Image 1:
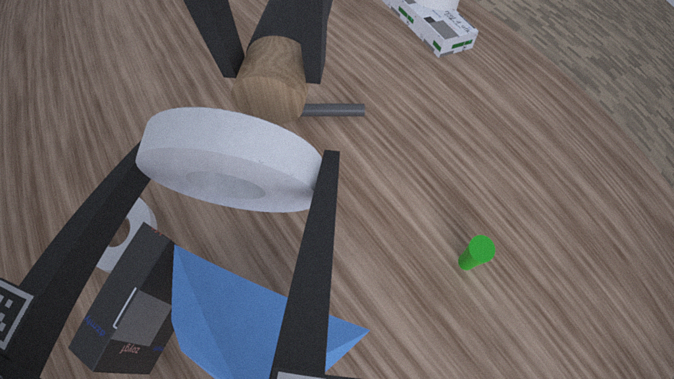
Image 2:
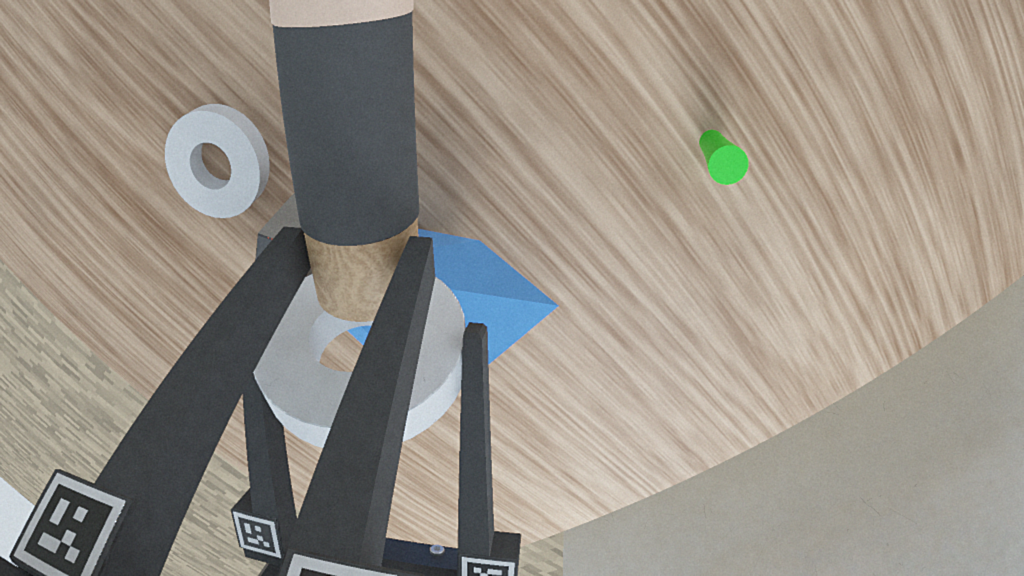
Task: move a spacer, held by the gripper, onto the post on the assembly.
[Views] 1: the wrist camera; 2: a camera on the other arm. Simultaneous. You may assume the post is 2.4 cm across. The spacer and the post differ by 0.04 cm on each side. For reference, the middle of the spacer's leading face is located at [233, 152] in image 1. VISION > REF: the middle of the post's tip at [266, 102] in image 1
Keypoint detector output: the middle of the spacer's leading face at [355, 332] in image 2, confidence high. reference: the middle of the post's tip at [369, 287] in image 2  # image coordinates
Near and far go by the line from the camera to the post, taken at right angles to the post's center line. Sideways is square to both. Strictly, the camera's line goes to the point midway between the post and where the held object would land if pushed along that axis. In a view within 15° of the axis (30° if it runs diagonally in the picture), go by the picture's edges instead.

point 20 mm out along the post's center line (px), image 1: [250, 155]
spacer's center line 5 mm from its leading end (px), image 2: [359, 345]
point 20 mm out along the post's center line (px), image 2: [379, 352]
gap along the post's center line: 17.6 mm
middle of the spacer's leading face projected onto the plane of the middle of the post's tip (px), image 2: [345, 275]
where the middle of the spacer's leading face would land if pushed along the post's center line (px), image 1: [248, 107]

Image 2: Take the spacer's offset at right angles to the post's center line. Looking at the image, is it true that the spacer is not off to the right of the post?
Yes

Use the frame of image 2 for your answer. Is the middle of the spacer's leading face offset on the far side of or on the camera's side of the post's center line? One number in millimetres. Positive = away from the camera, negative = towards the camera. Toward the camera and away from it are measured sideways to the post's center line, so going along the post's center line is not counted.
6.3

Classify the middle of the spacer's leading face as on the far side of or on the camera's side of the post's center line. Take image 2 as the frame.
far side

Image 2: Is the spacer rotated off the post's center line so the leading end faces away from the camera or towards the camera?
towards

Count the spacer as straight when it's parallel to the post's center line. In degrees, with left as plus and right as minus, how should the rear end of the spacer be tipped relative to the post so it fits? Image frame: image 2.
+4.0°

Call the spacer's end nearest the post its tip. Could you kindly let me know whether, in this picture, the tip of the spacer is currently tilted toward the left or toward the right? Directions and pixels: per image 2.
The tip is tilted toward the left.

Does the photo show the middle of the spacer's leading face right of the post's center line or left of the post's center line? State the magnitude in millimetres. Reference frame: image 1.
left, 5.3 mm
